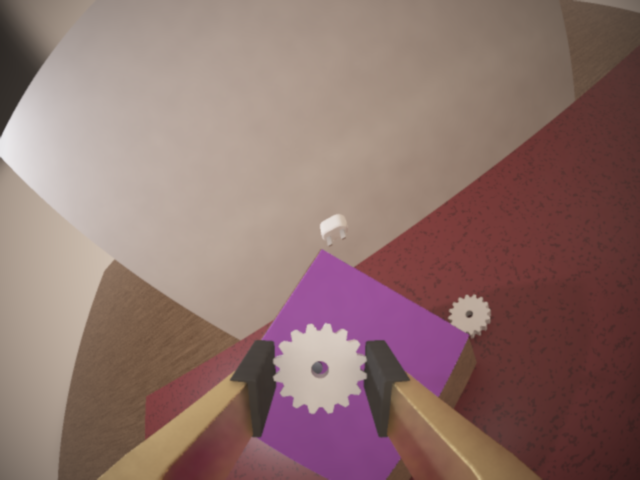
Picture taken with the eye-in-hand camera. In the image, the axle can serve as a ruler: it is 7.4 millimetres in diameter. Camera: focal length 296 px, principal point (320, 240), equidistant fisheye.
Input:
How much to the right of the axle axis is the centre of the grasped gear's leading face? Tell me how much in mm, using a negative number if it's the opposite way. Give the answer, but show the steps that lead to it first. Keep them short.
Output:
Leading end at (319, 366), axle at (315, 368)
Gap along the axis ≈ 14.4 mm
Pushed straight on, it lands at (320, 364)
Its miss has a component of 4.5 px right
Scale that way ≈ 1.9 px/mm
Offset = 4.5 / 1.9 = 2.4 mm
So: 2.4
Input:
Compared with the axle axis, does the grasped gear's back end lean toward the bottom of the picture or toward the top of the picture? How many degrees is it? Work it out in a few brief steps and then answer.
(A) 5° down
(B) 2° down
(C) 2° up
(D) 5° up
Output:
Leading end at (319, 366)
10 mm back along its center line: (320, 369)
If it were straight, that would be at (319, 367)
The difference has a component of 1.9 px toward the bottom of the picture
At about 2.17 px/mm, that's 1.9 / 2.17 = 0.9 mm
Its back end leans asin(0.9 / 10) = 5° that way, so its leading end points toward the top of the picture
So: A
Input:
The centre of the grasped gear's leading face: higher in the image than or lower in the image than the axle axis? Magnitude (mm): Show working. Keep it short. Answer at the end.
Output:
Leading end at (319, 366), axle at (315, 368)
Gap along the axis ≈ 14.4 mm
Pushed straight on, it lands at (320, 364)
Its miss has a component of 3.6 px toward the top of the picture
Scale that way ≈ 1.84 px/mm
Offset = 3.6 / 1.84 = 2.0 mm
So: Higher, 2.0 mm
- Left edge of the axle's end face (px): (308, 368)
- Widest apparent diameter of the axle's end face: 14 px
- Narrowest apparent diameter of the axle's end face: 13 px
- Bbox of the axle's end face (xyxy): [308, 361, 322, 374]
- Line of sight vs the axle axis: 4°
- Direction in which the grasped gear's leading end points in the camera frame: [0.00, 0.28, 0.96]
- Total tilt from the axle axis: 5°
